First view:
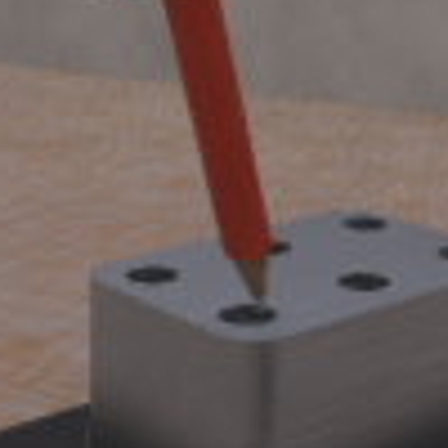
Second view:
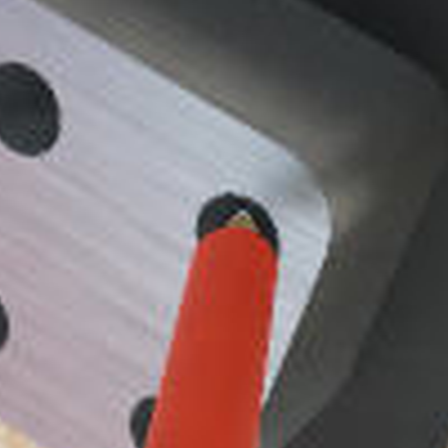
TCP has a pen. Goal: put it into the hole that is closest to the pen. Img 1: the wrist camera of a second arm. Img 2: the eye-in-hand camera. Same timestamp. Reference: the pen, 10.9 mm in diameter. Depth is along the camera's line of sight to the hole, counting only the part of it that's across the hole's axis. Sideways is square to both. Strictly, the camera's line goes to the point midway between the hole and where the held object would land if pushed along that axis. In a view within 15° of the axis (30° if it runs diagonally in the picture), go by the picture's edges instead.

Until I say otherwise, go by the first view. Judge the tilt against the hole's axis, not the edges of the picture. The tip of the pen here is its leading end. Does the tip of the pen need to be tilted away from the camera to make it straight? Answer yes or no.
no
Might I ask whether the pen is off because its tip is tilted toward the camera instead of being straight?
No
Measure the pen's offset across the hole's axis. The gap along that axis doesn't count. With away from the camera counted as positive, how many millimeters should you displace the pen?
4.8 mm
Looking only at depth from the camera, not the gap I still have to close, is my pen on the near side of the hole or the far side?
It's on the near side.
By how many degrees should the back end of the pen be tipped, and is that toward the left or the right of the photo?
11°, toward the right.
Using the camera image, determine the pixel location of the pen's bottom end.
[262, 310]
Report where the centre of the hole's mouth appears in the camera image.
[247, 315]
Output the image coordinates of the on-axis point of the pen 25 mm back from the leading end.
[242, 221]
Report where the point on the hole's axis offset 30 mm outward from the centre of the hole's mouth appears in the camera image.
[251, 186]
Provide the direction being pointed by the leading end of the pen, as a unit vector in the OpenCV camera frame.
[0.12, 0.87, 0.48]
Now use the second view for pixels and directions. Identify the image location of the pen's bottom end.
[244, 214]
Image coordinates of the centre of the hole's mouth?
[237, 240]
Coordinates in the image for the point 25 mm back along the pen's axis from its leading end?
[230, 288]
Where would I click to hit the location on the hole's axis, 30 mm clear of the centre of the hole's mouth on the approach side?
[126, 320]
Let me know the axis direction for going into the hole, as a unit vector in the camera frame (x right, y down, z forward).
[0.40, -0.51, 0.77]
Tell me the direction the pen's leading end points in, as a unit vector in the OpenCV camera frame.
[0.00, -0.57, 0.82]
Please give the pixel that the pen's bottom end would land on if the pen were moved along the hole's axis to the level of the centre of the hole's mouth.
[253, 207]
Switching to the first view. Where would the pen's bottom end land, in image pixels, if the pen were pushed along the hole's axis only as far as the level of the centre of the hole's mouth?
[262, 322]
